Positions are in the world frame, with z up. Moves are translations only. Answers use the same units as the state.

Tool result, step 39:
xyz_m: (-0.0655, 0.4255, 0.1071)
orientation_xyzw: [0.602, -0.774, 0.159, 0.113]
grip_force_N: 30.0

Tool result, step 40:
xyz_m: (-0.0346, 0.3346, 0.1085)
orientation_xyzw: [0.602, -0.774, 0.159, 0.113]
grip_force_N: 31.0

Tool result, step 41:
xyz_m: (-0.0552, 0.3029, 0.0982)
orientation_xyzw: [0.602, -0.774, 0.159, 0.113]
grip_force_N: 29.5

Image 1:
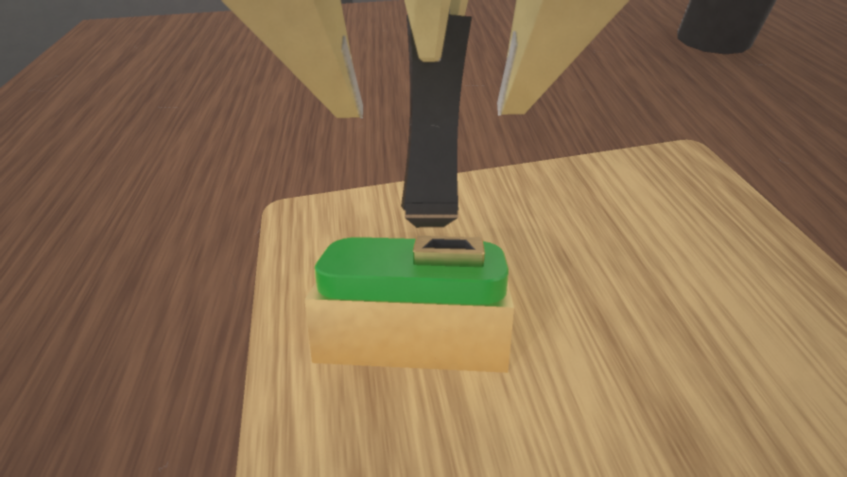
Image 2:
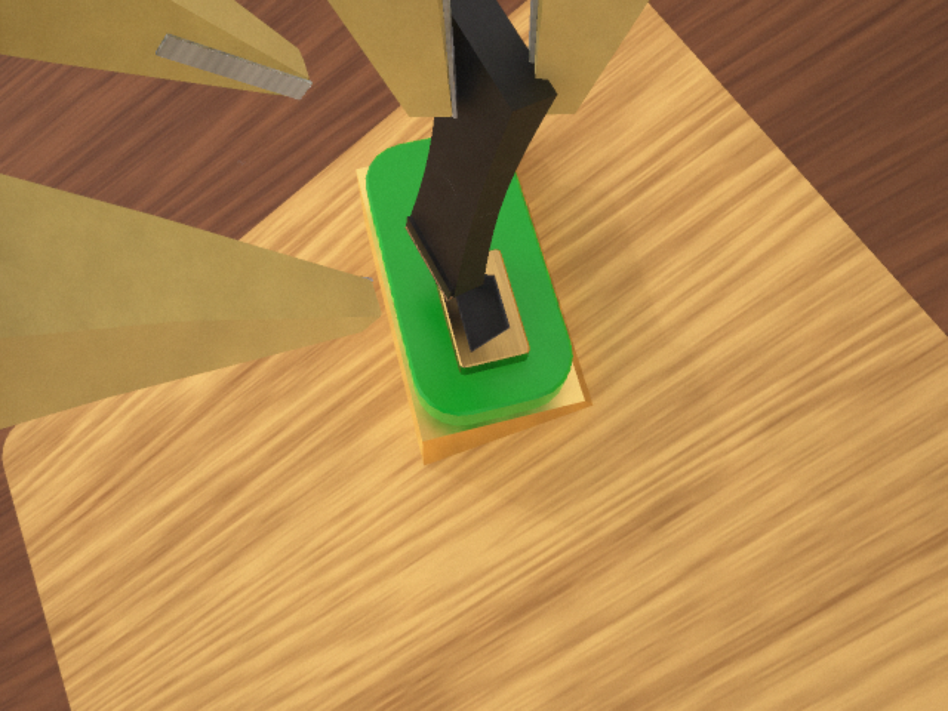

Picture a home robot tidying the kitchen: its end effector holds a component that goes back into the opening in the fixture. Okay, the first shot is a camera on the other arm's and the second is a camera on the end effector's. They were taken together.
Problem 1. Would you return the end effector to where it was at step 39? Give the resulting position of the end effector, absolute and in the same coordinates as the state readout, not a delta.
(-0.0655, 0.4255, 0.1071)
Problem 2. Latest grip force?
29.5 N
